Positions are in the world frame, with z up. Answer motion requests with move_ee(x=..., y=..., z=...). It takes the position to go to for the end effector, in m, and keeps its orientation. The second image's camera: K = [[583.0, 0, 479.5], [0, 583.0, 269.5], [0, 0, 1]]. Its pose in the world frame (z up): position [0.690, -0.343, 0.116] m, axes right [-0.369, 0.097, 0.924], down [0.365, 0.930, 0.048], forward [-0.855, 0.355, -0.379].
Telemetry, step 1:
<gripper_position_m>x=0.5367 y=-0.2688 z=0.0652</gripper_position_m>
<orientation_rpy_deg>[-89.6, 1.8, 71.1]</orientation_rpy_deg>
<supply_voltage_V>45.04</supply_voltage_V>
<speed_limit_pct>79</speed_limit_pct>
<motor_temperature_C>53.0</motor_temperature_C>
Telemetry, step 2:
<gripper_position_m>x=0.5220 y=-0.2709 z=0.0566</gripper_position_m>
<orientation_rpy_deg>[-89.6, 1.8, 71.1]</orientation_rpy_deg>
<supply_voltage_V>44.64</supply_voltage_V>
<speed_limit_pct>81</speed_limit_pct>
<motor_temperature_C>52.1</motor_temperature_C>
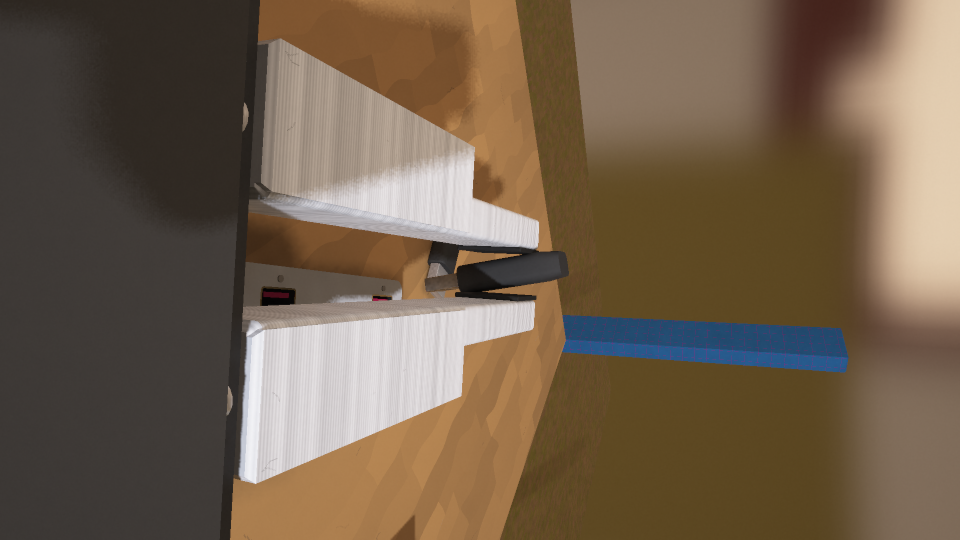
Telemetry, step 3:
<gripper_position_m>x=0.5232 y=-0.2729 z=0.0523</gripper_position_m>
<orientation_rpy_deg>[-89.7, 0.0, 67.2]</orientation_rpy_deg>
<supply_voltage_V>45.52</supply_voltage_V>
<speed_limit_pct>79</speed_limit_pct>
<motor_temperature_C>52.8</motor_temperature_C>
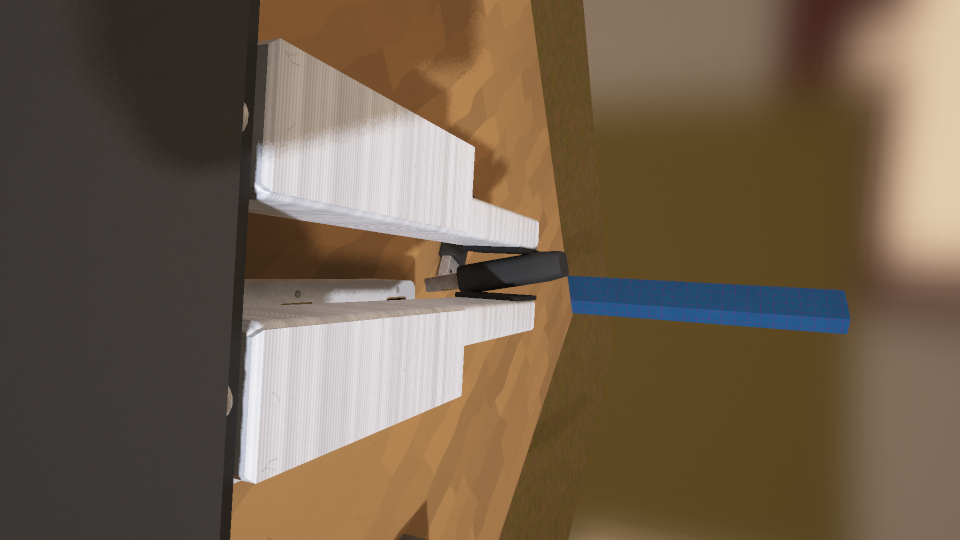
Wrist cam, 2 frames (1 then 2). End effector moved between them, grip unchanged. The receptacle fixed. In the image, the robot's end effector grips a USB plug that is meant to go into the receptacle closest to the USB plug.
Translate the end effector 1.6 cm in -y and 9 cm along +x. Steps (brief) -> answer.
Now at x=0.5232 y=-0.2729 z=0.0523
Move by x=0.0900 y=-0.0160 z=0.0000
x: 0.5232 + 0.0900 = 0.6132
y: -0.2729 - 0.0160 = -0.2889
z: 0.0523 + 0.0000 = 0.0523
So: move_ee(x=0.6132, y=-0.2889, z=0.0523)
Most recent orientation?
[-89.7, 0.0, 67.2]
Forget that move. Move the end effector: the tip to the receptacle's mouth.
move_ee(x=0.5260, y=-0.2656, z=0.0384)
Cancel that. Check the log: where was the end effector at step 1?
x=0.5367 y=-0.2688 z=0.0652
